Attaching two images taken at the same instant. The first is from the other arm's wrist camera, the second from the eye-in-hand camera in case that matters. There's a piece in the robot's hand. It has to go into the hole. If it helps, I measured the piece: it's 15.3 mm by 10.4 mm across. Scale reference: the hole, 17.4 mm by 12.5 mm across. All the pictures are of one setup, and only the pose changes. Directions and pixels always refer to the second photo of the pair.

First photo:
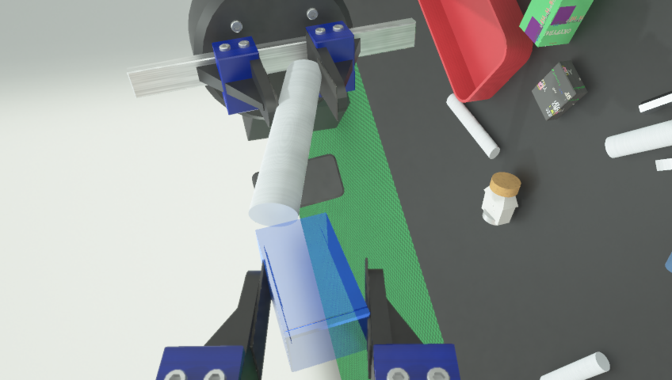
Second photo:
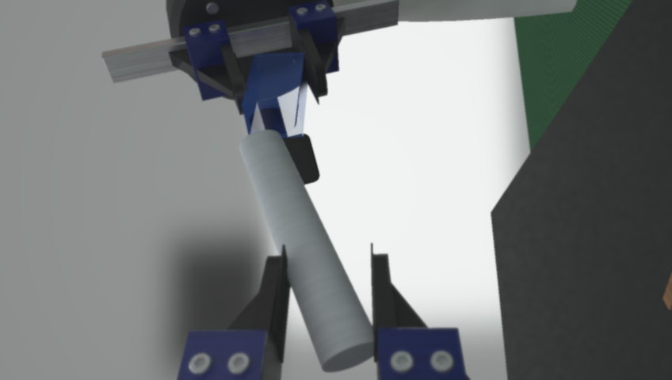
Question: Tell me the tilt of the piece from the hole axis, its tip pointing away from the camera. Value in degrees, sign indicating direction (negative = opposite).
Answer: 6.1
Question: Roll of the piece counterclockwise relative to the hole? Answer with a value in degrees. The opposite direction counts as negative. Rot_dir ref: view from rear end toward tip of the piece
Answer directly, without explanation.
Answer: 0.5
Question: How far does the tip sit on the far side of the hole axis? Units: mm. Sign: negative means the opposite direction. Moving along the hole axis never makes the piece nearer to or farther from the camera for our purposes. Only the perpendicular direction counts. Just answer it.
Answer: 1

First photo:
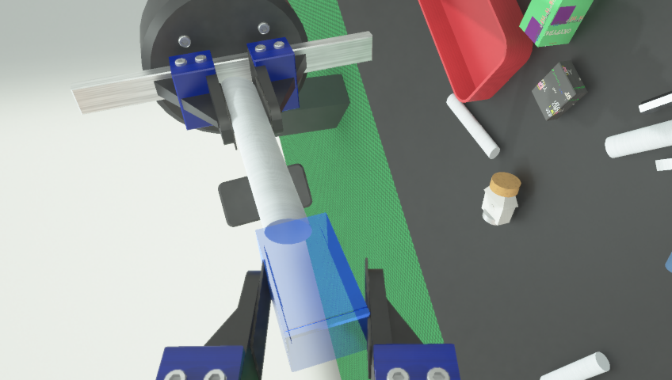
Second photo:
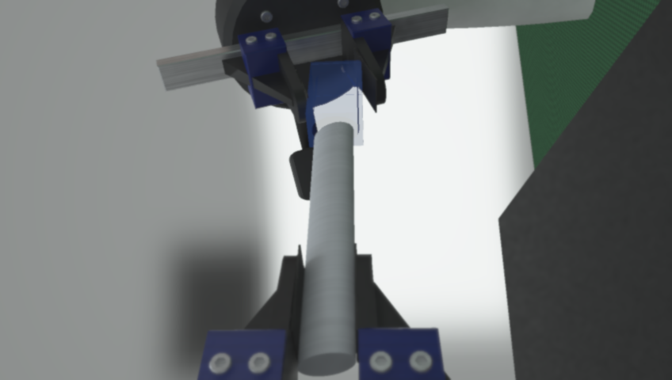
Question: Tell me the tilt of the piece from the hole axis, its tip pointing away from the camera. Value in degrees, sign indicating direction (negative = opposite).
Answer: 0.0
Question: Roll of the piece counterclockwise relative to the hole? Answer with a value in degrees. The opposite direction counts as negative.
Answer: 30.4
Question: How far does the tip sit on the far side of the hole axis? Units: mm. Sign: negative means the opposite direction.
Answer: -2

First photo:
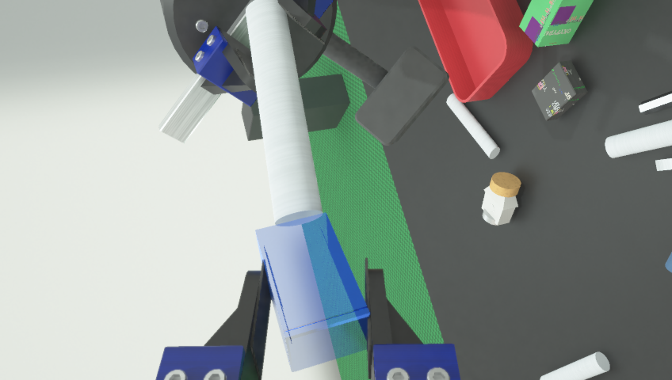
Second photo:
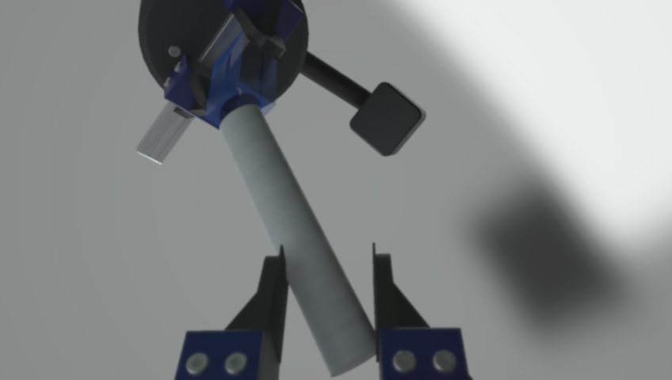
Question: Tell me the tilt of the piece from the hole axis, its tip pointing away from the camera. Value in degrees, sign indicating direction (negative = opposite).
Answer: -6.2
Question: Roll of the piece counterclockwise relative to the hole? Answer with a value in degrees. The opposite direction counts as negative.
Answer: -19.6
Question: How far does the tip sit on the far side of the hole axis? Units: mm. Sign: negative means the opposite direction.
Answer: -5

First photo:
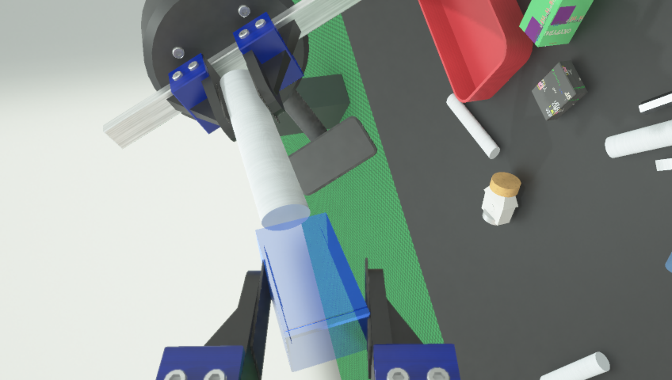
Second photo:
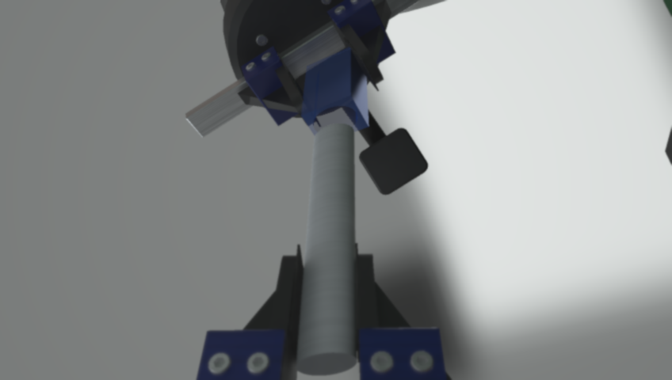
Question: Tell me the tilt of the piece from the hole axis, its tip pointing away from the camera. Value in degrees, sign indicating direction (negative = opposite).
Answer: 0.0
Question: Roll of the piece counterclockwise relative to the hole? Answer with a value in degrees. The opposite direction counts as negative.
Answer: 0.0
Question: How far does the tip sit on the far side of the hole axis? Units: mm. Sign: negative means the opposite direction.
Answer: -1
